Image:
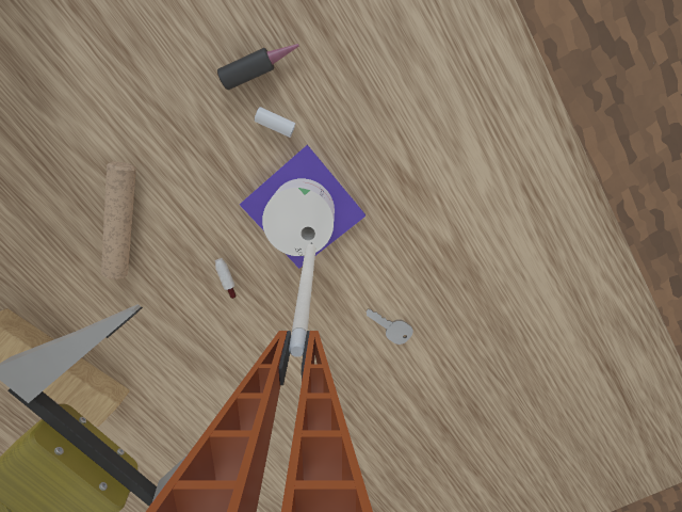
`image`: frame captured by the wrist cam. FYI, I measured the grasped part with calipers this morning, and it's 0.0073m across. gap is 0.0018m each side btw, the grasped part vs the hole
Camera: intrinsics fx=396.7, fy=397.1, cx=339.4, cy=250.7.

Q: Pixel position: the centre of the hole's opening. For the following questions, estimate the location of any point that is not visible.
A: [308, 233]

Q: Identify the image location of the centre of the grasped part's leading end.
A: [311, 242]

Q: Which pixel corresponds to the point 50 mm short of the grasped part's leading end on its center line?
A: [307, 270]

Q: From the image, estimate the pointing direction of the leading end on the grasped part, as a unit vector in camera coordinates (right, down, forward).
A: [-0.02, -0.37, 0.93]

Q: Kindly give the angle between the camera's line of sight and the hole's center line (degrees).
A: 18°

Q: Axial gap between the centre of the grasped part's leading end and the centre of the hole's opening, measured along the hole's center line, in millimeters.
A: Unclear at this size: roughly 0 to 13 mm. A closer look would settle it.

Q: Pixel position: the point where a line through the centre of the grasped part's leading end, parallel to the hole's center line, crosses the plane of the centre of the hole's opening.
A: [311, 241]

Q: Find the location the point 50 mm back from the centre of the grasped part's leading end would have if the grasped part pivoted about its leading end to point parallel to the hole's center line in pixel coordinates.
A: [305, 268]

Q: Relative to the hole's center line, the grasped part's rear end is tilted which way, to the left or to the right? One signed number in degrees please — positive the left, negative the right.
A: -2

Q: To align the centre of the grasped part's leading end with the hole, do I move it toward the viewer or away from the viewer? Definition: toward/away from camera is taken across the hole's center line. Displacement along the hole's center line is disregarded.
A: toward

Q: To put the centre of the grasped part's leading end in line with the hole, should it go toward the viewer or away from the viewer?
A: toward

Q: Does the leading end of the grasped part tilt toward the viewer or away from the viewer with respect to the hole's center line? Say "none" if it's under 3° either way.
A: none
